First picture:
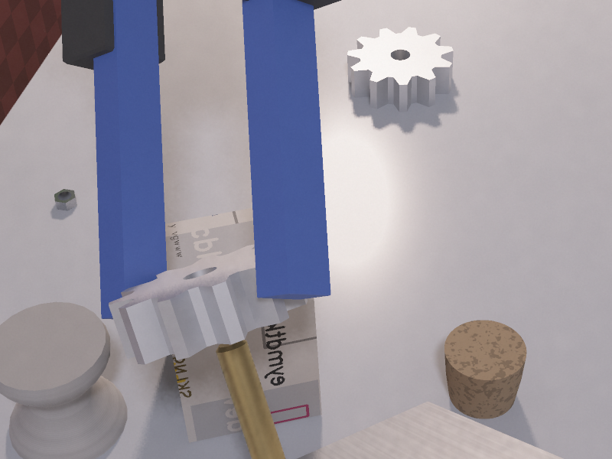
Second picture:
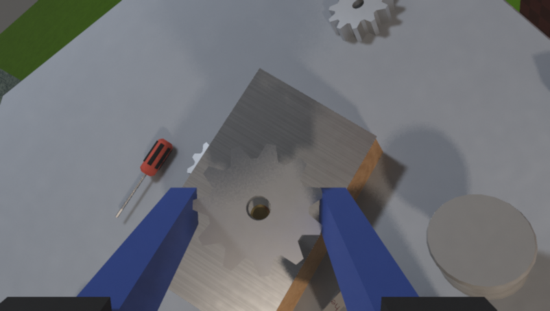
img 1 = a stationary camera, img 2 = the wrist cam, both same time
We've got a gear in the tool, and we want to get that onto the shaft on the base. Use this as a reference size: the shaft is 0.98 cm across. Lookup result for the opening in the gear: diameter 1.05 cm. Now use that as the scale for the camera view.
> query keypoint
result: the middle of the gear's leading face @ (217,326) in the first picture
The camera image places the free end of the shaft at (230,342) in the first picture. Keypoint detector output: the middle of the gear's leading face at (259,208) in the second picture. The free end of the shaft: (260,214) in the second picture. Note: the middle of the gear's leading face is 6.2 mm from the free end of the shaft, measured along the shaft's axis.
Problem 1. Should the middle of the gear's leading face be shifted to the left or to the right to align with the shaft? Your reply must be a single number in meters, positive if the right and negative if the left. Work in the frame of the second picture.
0.000
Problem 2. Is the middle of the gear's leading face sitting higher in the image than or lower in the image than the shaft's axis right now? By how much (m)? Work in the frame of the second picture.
0.003 m higher
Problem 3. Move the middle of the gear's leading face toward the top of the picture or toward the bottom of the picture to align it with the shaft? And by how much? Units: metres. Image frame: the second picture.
0.003 m down
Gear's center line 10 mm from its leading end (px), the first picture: (207,295)
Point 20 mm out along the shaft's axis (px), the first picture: (209,279)
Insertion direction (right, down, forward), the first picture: [0.30, 0.94, 0.14]
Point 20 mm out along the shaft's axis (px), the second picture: (259,215)
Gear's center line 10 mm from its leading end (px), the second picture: (258,208)
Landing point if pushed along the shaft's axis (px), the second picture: (259,208)
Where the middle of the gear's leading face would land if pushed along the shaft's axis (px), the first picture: (224,346)
